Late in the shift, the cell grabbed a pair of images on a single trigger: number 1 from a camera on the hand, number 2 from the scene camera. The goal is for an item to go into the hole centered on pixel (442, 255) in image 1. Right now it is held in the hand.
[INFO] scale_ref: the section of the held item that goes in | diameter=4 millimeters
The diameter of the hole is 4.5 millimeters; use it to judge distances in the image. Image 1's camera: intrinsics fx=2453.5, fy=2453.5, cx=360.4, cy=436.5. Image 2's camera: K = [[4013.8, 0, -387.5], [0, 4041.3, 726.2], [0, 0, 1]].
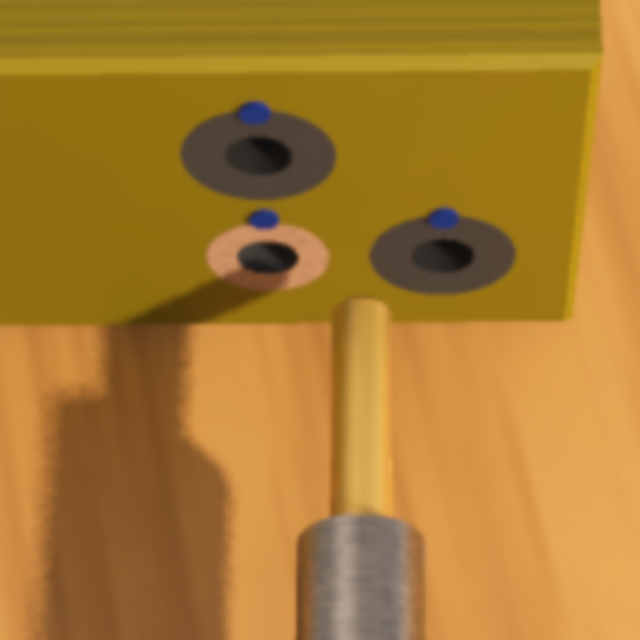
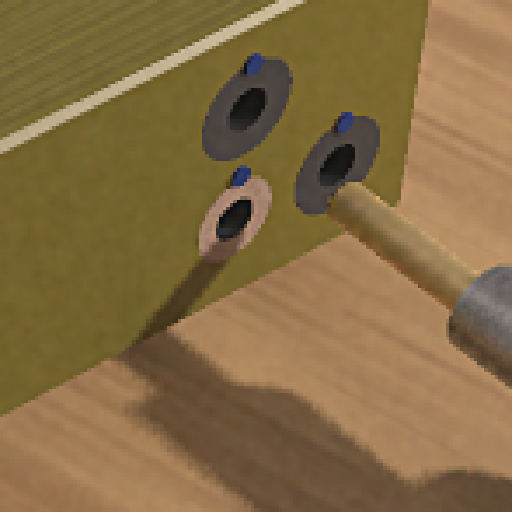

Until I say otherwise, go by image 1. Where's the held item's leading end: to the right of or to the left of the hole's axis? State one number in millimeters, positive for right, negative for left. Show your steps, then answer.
Tip at (360, 306), hole at (442, 255)
Gap along the axis ≈ 6.1 mm
Pushed straight in, it lands at (360, 231)
Its miss has a component of 81.6 px left
Scale that way ≈ 14.28 px/mm
Offset = 81.6 / 14.28 = 5.7 mm
=> -5.7

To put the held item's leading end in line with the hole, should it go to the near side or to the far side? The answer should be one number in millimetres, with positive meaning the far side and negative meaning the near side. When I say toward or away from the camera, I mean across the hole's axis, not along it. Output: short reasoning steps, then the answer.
Image 1: tip at (360, 306), hole at (442, 255)
Image 2: tip at (339, 197), hole at (337, 165)
Let g be the gap along the axis, d the offset away from image 1's camera, and s the offset to the right in image 1
s ≈ -5.7 mm
In image 1 it looks 3.3 mm out along the axis: 0.84 g + 0.54 d + 0.01 s = 3.3
In image 2 it looks 2.1 mm across the axis (down is positive): 0.67 d - 0.74 s = 2.1
Solving: g = 6.0 mm, d = -3.2 mm
=> 3.2

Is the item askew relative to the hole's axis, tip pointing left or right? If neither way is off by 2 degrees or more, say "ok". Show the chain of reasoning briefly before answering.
Tip at (360, 306)
20 mm back along its center line: (360, 570)
If it were straight, that would be at (360, 570)
The difference has a component of 0.0 px left
At about 15.53 px/mm, that's 0.0 / 15.53 = 0.0 mm
Its rear end leans asin(0.0 / 20) = 0° that way
=> ok

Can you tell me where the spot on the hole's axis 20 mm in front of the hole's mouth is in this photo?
(447, 508)

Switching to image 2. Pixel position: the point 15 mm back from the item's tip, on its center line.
(458, 287)

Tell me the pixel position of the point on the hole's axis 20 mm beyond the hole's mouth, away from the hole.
(492, 282)

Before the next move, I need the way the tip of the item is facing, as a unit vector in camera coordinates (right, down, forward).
[-0.58, -0.59, 0.56]

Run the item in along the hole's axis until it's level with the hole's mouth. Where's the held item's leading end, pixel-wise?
(293, 162)
